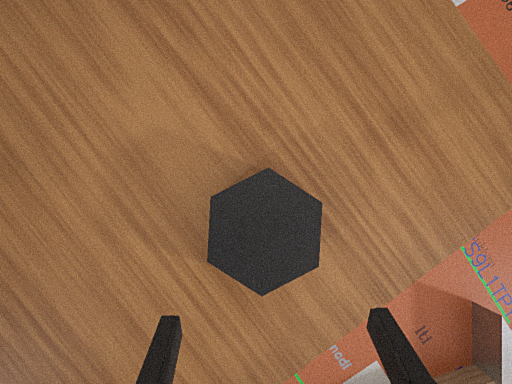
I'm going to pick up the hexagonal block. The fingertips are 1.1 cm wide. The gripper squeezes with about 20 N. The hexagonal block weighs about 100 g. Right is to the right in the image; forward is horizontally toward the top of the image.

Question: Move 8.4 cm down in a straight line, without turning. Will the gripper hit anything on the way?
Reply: Yes
